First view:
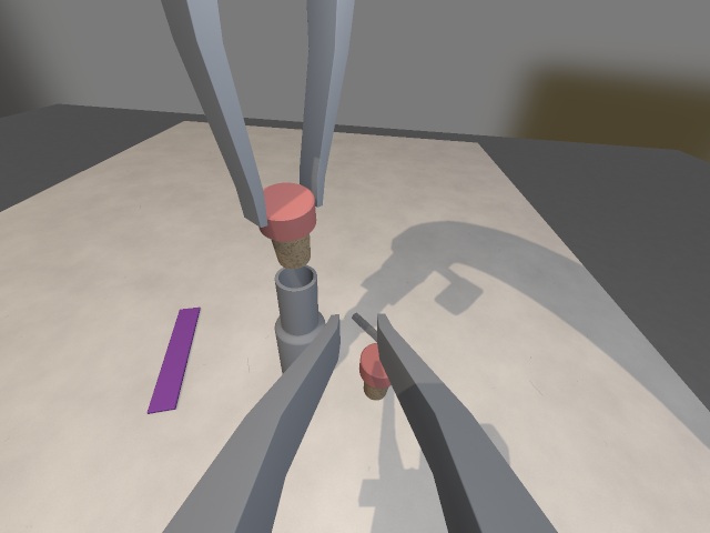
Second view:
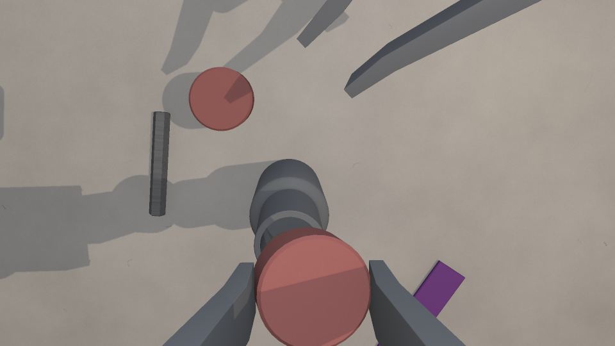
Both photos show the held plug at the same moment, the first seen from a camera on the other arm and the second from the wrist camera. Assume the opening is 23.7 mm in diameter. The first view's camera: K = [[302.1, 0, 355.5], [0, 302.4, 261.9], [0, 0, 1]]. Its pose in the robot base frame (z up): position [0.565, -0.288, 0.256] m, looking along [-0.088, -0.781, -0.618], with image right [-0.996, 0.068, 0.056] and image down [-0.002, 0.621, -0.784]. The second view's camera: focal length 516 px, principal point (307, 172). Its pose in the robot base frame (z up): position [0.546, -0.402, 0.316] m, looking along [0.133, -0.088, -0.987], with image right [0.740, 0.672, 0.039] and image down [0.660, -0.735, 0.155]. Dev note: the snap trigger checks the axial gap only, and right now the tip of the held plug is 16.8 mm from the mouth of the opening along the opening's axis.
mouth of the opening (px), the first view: (296, 276)
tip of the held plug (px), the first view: (294, 256)
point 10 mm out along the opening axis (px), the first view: (295, 264)
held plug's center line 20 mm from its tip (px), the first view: (290, 234)
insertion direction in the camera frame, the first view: [-0.06, 0.78, 0.62]
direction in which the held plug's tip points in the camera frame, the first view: [-0.03, 0.66, 0.75]
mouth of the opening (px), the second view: (289, 246)
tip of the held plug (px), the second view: (290, 259)
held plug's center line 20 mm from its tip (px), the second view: (299, 272)
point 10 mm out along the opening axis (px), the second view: (290, 253)
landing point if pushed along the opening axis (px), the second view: (290, 246)
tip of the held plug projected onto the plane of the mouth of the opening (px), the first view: (296, 276)
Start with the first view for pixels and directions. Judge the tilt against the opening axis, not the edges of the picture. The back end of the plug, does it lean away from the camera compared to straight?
No
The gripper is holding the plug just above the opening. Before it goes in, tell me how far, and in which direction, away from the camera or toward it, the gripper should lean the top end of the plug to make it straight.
10.0 degrees, away from the camera
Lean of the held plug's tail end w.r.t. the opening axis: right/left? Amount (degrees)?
3.7 deg left
